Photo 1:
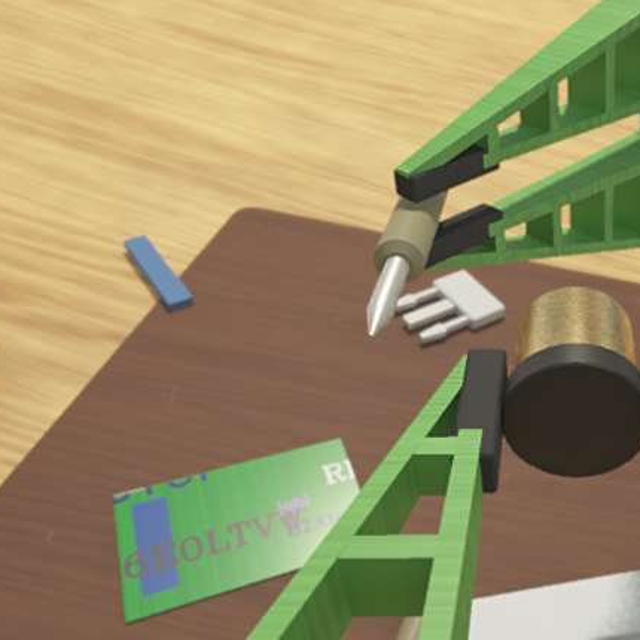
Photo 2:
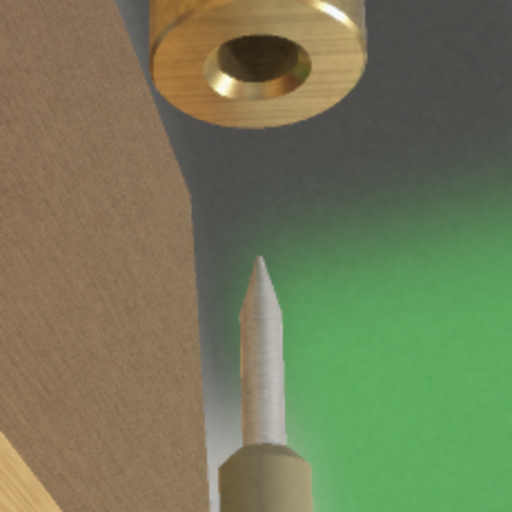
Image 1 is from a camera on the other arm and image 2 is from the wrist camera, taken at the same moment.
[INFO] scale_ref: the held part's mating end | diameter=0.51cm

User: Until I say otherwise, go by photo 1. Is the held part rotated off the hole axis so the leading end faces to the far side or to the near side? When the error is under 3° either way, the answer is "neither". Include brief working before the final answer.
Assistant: Leading end at (371, 336)
50 mm back along its center line: (417, 213)
If it were straight, that would be at (415, 213)
The difference has a component of 0.6 px to the near side
At about 3.79 px/mm, that's 0.6 / 3.79 = 0.2 mm
Its rear end leans asin(0.2 / 50) = 0° that way
Answer: neither

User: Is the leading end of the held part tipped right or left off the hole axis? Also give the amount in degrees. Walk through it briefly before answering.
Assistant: Leading end at (371, 336)
50 mm back along its center line: (417, 213)
If it were straight, that would be at (415, 213)
The difference has a component of 1.7 px right
At about 4.3 px/mm, that's 1.7 / 4.3 = 0.4 mm
Its rear end leans asin(0.4 / 50) = 0° that way
Answer: 0°

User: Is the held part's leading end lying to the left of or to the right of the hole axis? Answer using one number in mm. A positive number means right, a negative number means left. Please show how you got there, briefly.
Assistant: Leading end at (371, 336), hole at (574, 333)
Gap along the axis ≈ 0.6 mm
Pushed straight in, it lands at (370, 338)
Its miss has a component of 200.6 px left
Scale that way ≈ 5.59 px/mm
Offset = 200.6 / 5.59 = 35.9 mm
Answer: -35.9

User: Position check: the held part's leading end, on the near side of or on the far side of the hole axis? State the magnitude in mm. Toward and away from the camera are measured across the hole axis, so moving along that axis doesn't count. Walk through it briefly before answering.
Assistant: Photo 1: leading end at (371, 336), hole at (574, 333)
Photo 2: leading end at (259, 257), hole at (257, 68)
Let g be the gap along the axis, d the offset away from photo 1's camera, and s the offset to the right in photo 1
s ≈ -35.9 mm
In photo 1 it looks 0.1 mm out along the axis: 0.57 g - 0.8 d - 0.18 s = 0.1
In photo 2 it looks 21.6 mm out along the axis: 0.82 g + 0.13 d - 0.56 s = 21.6
Solving: g = 0.5 mm, d = 8.3 mm
Answer: Far side, 8.3 mm
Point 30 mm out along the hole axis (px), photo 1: (573, 252)
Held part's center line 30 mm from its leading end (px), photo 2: (265, 492)
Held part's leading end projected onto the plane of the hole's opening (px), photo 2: (259, 253)

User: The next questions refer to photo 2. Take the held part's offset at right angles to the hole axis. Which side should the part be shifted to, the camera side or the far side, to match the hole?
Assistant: The camera side, 36.9 mm.

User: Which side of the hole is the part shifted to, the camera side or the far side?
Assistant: The far side, 36.9 mm.
